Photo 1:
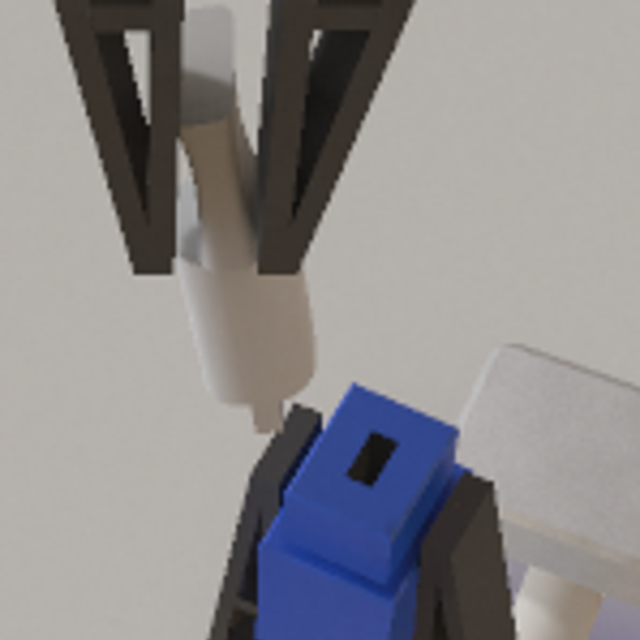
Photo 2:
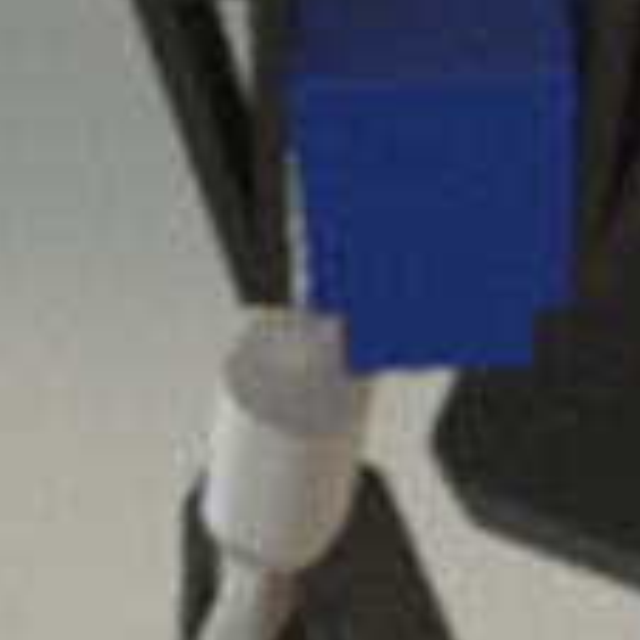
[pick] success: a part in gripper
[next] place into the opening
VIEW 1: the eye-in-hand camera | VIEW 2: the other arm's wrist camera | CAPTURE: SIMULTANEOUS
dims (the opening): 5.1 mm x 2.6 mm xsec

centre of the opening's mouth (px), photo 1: (372, 459)
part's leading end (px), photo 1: (270, 410)
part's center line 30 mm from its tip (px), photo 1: (208, 105)
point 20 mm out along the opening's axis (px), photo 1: (390, 302)
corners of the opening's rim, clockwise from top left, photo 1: (372, 430), (399, 442), (372, 488), (344, 476)
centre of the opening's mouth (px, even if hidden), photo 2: (433, 278)
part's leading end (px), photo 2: (313, 306)
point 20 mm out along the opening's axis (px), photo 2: (437, 486)
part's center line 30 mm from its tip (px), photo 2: (262, 582)
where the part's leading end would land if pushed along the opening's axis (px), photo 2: (304, 203)
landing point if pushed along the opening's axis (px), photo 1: (268, 475)

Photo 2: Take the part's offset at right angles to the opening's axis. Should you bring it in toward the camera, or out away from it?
In toward the camera

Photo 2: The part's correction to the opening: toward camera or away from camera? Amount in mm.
Toward camera, 6 mm.

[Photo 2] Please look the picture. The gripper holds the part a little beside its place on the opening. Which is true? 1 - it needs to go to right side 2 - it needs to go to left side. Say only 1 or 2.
1

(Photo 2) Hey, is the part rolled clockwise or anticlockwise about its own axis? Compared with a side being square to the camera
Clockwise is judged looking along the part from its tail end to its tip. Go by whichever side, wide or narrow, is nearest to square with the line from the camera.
anticlockwise

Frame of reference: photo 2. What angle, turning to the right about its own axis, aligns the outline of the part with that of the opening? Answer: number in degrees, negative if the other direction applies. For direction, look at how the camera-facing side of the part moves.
+29.6

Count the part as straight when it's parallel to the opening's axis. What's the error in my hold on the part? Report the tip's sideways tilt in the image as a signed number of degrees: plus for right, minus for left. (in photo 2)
10.2°

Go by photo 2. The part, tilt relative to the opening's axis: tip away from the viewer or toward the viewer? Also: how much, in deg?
away, 0.1°

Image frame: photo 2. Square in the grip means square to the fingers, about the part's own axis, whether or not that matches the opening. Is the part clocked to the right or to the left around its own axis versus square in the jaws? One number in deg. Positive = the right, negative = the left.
+0.7

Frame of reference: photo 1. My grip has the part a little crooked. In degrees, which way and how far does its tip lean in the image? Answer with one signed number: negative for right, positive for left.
-9.1°

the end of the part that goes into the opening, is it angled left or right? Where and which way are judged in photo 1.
right
